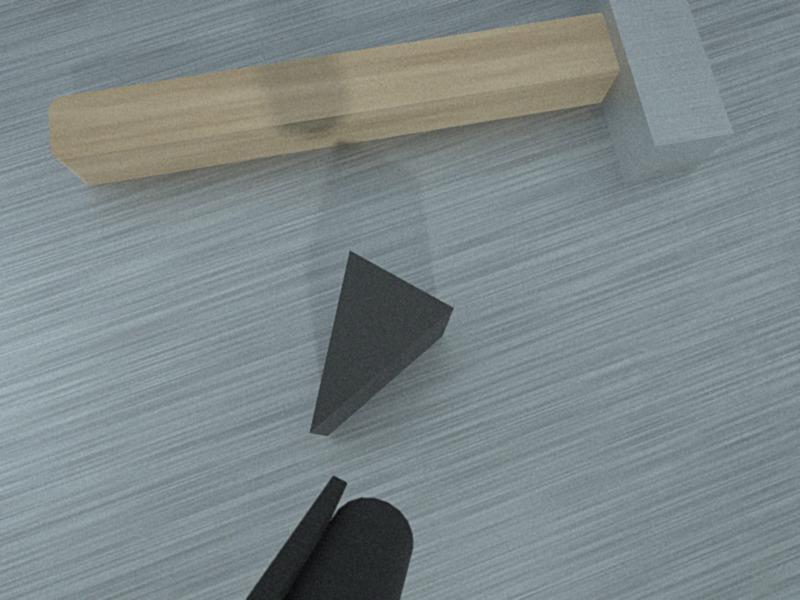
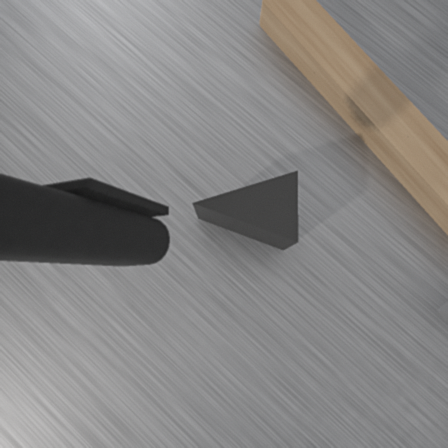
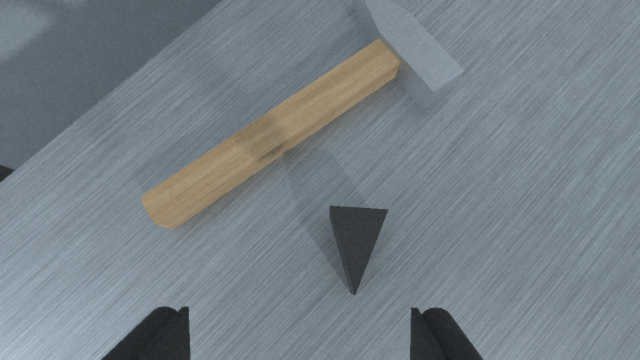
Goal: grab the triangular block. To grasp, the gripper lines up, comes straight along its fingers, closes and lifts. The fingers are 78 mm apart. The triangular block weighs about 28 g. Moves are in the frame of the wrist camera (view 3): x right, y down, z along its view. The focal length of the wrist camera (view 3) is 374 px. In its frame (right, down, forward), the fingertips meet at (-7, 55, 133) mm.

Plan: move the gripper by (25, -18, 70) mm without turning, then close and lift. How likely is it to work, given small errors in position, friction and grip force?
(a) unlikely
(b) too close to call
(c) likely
b

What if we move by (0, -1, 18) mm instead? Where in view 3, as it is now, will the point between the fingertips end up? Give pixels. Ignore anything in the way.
(302, 313)

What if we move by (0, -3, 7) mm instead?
(300, 318)

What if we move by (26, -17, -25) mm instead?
(385, 313)
